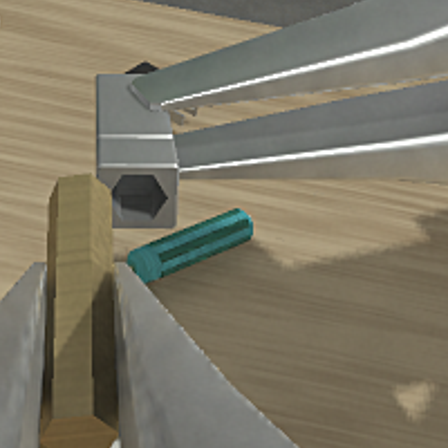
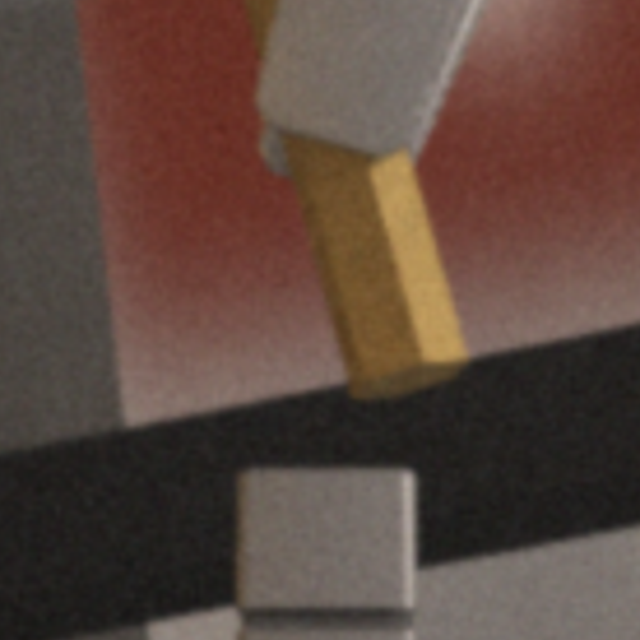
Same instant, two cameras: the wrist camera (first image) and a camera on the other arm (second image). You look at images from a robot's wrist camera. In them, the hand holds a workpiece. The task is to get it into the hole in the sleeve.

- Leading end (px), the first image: (79, 194)
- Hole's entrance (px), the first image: (137, 197)
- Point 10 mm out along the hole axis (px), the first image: (140, 227)
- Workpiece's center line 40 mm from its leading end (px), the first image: (79, 402)
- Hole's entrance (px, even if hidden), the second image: (326, 486)
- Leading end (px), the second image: (410, 379)
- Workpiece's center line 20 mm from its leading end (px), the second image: (351, 171)
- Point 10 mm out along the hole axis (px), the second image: (326, 366)
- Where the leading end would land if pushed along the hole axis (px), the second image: (412, 509)
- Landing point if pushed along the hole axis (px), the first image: (80, 162)
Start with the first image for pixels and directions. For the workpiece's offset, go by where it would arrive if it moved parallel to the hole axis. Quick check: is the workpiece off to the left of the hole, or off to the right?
It's off to the left.
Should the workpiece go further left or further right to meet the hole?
right
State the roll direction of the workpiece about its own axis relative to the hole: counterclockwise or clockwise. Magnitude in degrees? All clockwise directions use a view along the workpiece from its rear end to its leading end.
Counterclockwise, 11°
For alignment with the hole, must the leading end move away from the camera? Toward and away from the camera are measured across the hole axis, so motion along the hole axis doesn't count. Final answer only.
Yes
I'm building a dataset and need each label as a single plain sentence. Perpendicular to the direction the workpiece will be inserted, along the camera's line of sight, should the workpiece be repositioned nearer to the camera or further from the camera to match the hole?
It should be repositioned further from the camera.
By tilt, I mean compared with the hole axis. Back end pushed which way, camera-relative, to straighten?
Toward the camera.
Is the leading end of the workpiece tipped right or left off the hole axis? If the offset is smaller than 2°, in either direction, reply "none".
none
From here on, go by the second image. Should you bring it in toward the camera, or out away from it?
In toward the camera
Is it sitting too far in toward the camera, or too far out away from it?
Too far out away from it
